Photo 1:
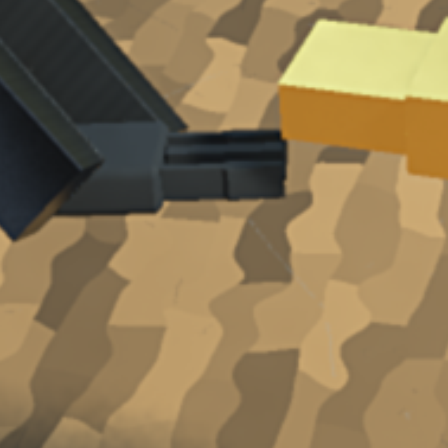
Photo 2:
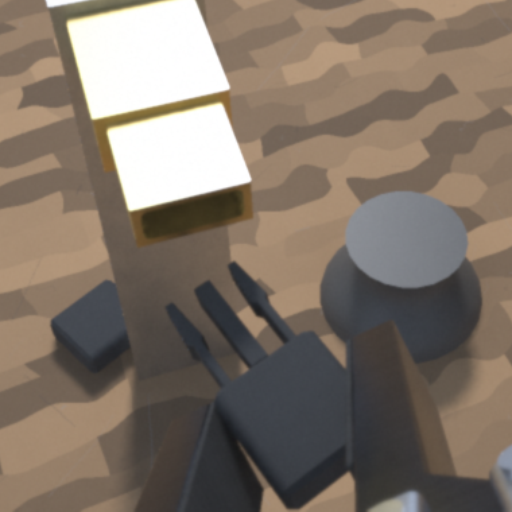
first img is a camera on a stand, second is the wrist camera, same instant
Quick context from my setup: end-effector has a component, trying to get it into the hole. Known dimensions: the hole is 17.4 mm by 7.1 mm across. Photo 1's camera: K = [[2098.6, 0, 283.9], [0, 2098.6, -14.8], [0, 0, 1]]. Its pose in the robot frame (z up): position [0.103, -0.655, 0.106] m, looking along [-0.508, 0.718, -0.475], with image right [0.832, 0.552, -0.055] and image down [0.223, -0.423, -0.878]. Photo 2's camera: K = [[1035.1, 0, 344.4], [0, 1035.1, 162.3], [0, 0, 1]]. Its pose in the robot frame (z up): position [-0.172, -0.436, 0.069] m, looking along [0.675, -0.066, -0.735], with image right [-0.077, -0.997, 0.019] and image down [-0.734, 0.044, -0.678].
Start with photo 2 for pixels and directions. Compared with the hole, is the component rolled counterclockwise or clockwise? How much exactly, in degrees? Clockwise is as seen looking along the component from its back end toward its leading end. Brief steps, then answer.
Across its leading end, its midline runs from (168, 315) to (237, 268)
Matched to the hole, that would run from (167, 311) to (238, 272)
So it's rolled about 9° counterclockwise
Answer: Counterclockwise, 9 degrees

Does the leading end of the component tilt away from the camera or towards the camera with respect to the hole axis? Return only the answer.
Towards

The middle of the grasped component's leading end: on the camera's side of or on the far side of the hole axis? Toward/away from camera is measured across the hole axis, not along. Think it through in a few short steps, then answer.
Photo 2: leading end at (203, 291), hole at (193, 214)
Photo 1: leading end at (285, 162), hole at (300, 78)
Let g be the gap along the axis, d the offset away from photo 2's camera, and s the offset to the right in photo 2
s ≈ -2.4 mm
In photo 2 it looks 13.5 mm out along the axis: 0.77 g + 0.64 d + 0.01 s = 13.5
In photo 1 it looks 0.7 mm out along the axis: 0.96 g - 0.13 d + 0.26 s = 0.7
Solving: g = 3.6 mm, d = 16.7 mm
Answer: Far side

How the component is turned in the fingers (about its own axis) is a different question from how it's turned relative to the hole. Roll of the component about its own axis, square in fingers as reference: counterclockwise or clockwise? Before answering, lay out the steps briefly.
Across its leading end, its midline runs from (168, 315) to (237, 268)
Square in the fingers, that would run from (172, 319) to (234, 264)
So it's rolled about 14° clockwise
Answer: Clockwise
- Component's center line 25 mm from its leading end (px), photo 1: (132, 167)
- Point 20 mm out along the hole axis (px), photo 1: (182, 63)
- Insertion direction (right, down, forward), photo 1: [0.95, 0.11, -0.31]
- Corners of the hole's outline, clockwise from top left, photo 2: (139, 213), (242, 188), (245, 215), (144, 240)
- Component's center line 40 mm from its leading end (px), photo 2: (336, 462)
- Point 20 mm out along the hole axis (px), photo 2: (224, 308)
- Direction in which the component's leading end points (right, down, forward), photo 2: [-0.59, -0.60, 0.54]
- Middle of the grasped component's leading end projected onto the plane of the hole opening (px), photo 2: (198, 275)
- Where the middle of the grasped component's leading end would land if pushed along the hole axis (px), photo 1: (307, 165)

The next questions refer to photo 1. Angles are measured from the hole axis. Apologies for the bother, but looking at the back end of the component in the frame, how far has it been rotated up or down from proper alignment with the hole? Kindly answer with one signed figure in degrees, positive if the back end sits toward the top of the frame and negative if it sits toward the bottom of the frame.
-9°

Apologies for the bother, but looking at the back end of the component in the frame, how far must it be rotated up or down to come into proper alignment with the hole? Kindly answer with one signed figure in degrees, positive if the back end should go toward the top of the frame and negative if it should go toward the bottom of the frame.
+9°
